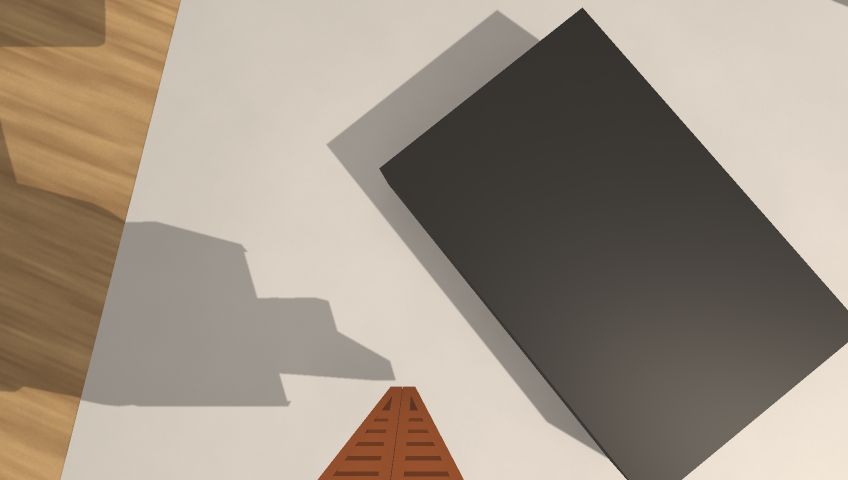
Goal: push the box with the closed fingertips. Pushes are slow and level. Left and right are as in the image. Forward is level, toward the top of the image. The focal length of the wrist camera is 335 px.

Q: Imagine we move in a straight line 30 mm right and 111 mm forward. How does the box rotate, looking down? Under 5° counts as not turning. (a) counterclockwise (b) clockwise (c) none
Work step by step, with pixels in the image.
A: The push goes from (403, 393) to (479, 106).
In the image, it goes mostly up.
The center of mass is at (596, 247).
The push's line passes left of the center of mass.
Pushing up, left of the center of mass, turns it clockwise.
Answer: b

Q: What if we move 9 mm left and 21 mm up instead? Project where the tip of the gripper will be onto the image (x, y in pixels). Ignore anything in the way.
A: (368, 421)
